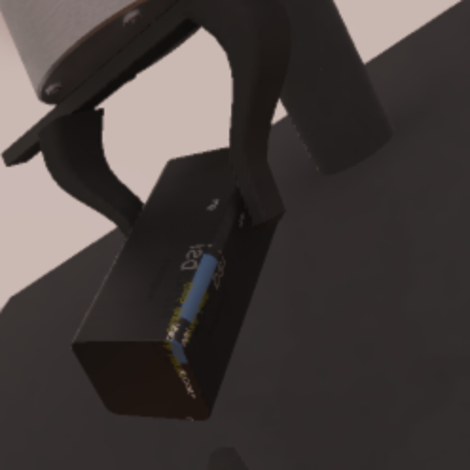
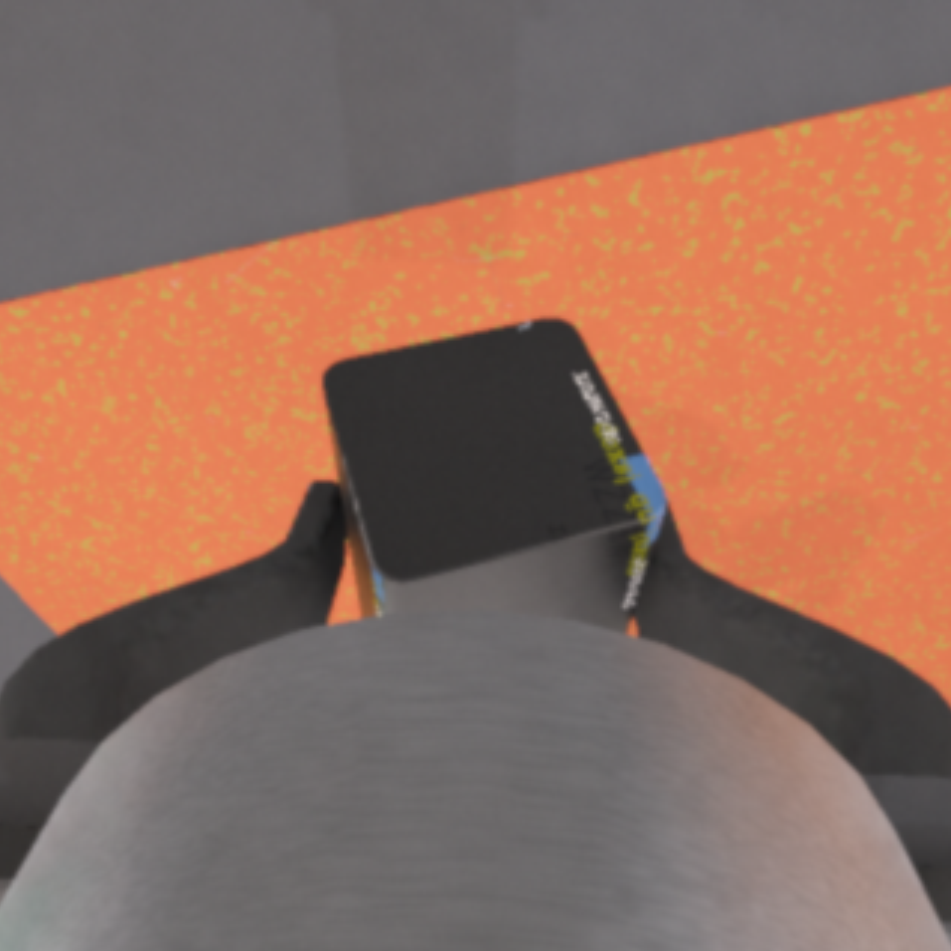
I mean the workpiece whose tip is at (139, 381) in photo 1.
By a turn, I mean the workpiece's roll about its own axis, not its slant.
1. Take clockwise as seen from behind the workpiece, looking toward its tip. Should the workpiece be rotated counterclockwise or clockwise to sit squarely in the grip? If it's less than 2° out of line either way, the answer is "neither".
clockwise
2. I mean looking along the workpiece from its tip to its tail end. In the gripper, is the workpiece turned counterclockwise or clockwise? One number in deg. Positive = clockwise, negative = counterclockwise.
19
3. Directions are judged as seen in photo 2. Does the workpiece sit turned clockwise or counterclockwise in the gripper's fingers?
counterclockwise
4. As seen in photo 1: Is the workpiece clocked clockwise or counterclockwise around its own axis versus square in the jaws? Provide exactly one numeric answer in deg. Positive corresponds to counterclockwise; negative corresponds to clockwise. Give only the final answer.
-19
